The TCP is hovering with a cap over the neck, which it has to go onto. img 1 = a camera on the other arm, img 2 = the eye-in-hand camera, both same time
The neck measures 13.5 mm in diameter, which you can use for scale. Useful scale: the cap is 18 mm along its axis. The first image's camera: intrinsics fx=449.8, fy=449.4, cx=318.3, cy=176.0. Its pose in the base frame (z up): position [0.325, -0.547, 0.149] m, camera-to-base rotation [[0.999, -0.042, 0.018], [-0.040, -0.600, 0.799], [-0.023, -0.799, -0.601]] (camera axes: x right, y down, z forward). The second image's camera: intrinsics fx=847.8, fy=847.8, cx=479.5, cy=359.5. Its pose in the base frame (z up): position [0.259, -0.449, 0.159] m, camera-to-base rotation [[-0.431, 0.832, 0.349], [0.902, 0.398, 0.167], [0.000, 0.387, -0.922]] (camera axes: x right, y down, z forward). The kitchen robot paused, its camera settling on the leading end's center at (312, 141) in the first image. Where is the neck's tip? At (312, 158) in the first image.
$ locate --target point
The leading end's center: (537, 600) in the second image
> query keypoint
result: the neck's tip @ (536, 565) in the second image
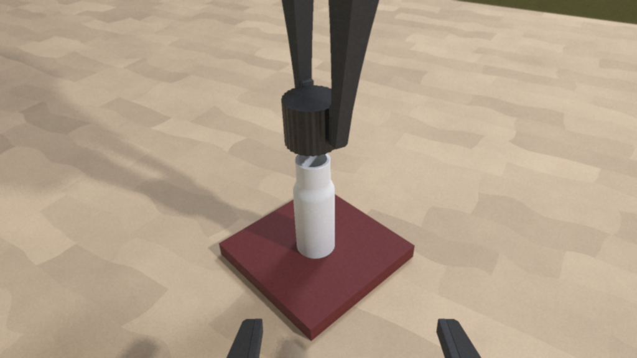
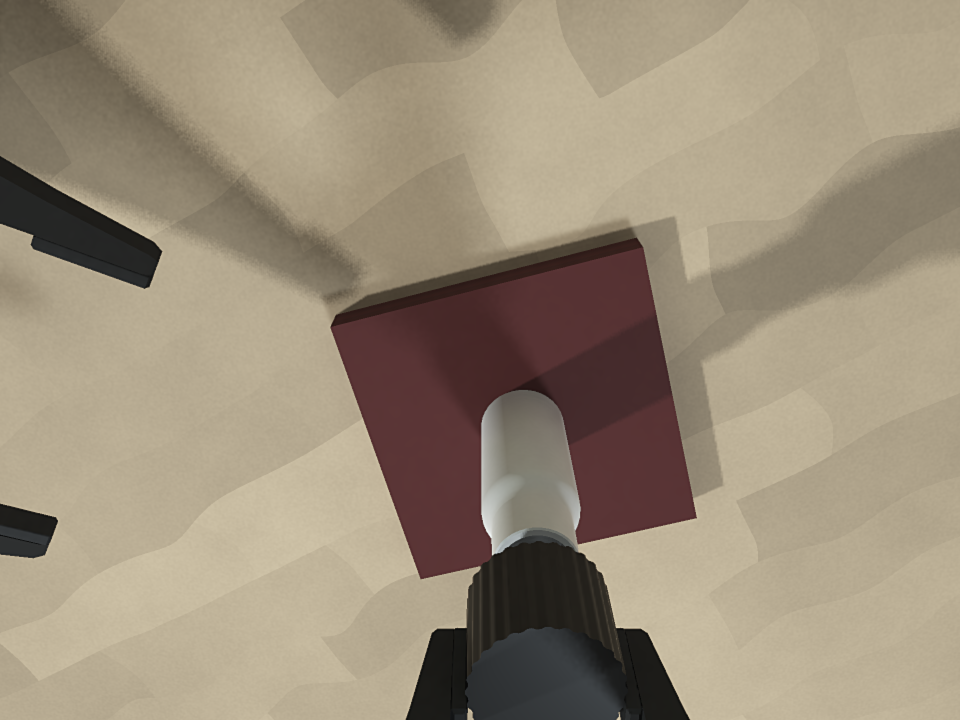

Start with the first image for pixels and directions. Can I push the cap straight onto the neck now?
Yes. It's lined up and straight, so guide it straight on.
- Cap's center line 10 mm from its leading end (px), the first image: (311, 117)
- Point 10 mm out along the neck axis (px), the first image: (311, 136)
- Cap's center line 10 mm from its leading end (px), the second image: (542, 649)
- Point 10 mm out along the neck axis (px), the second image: (540, 609)
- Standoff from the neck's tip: 8.2 mm
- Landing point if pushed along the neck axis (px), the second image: (534, 565)
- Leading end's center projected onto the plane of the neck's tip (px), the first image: (312, 159)

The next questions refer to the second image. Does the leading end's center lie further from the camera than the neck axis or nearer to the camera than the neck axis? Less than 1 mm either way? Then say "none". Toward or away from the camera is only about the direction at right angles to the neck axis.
none
